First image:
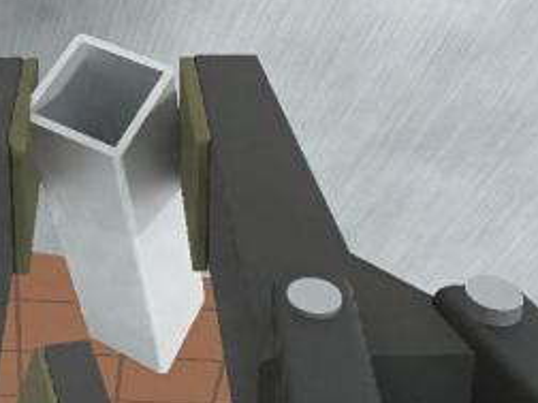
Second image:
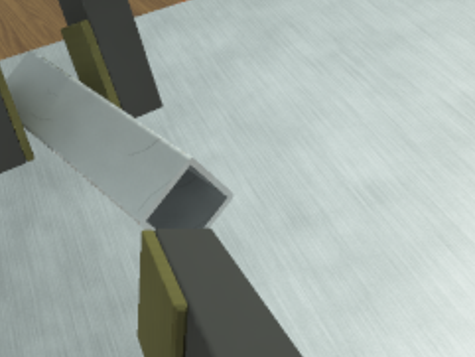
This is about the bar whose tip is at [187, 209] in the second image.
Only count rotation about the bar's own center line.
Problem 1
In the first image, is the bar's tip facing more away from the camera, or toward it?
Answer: away
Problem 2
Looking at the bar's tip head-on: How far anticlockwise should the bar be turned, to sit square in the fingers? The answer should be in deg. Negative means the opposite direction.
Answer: -31
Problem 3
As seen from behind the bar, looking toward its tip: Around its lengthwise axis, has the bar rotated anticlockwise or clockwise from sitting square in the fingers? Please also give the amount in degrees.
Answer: clockwise, 31°
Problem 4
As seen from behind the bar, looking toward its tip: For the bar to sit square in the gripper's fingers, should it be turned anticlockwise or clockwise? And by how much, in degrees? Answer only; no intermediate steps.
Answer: anticlockwise, 31°
